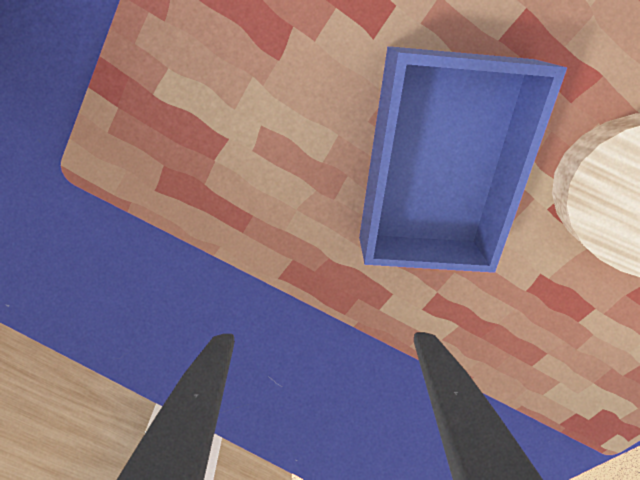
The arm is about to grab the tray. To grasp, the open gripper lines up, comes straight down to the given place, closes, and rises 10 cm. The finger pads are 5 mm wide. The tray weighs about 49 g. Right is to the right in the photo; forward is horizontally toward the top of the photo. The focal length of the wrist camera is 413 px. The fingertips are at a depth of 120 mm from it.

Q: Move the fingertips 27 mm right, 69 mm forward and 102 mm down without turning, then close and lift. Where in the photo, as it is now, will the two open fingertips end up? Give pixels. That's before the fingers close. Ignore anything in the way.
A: (322, 45) and (445, 45)

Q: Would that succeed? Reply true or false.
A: false
